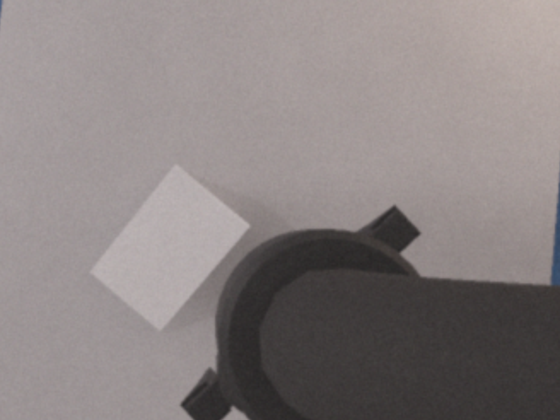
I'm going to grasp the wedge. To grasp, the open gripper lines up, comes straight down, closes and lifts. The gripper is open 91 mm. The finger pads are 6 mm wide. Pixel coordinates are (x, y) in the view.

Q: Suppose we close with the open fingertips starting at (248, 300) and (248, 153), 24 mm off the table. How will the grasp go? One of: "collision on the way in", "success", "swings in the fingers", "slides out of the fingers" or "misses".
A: slides out of the fingers
